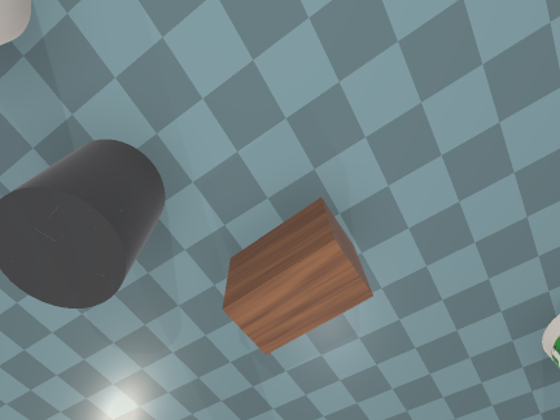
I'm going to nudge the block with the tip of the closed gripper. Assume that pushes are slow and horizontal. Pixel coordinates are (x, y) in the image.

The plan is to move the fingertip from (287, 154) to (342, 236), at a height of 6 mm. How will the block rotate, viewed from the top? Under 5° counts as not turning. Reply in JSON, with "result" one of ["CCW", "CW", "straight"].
{"result": "CW"}
